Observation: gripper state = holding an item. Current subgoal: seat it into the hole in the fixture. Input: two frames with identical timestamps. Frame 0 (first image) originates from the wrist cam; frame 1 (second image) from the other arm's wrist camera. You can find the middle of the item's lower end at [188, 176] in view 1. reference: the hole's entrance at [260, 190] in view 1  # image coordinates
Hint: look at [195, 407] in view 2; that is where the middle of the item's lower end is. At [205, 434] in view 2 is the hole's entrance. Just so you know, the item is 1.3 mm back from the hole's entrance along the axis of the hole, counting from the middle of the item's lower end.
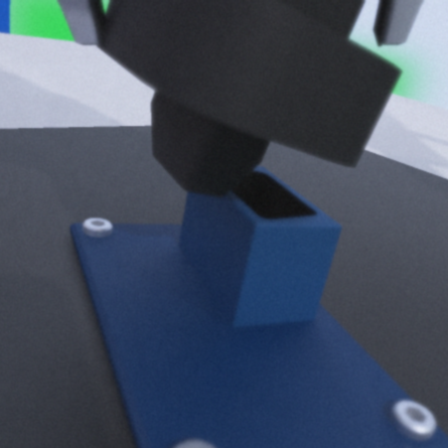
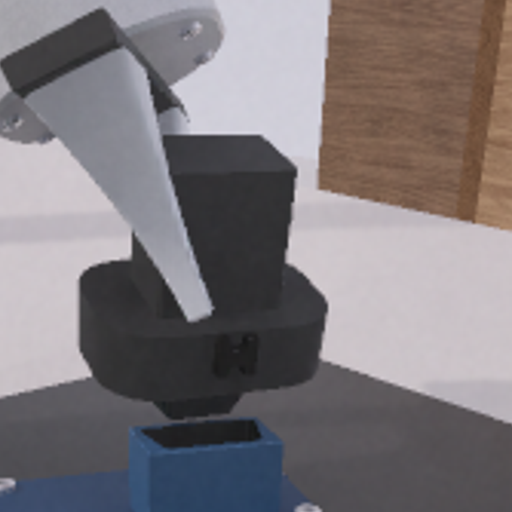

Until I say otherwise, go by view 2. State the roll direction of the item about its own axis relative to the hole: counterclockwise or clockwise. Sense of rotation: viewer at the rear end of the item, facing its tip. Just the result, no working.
Counterclockwise
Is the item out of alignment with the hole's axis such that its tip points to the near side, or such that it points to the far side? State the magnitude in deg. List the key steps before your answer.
If it were straight, the item would be seen about 70° from end-on
It's seen about 59° from end-on
Its rear end leans 70 - 59 = 11° to the near side, so its tip points to the far side
=> Far side, 11°
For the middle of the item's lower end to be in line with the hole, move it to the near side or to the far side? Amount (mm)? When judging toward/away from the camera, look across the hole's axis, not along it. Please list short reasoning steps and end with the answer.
View 2: tip at [195, 407], hole at [205, 434]
View 1: tip at [188, 176], hole at [260, 190]
Let g be the gap along the axis, d the offset away from view 2's camera, and s the offset to the right in view 2
s ≈ -2.8 mm
In view 2 it looks 6.8 mm out along the axis: 0.93 g + 0.36 d = 6.8
In view 1 it looks -14.6 mm across the axis (right is positive): -0.98 d - 0.19 s = -14.6
Solving: g = 1.3 mm, d = 15.4 mm
=> Near side, 15.4 mm
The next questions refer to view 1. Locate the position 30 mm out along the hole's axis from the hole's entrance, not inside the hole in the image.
[294, 39]
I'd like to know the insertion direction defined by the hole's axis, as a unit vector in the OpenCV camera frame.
[-0.19, 0.90, 0.40]
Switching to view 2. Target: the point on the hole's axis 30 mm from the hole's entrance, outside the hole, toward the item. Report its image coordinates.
[208, 313]
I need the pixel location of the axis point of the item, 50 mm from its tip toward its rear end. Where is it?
[210, 219]
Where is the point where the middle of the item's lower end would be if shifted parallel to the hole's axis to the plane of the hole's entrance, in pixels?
[195, 412]
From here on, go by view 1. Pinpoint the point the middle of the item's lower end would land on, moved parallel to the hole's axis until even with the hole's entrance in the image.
[187, 182]
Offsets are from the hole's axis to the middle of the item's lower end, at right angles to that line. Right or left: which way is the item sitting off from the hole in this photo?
left
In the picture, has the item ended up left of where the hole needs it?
Yes
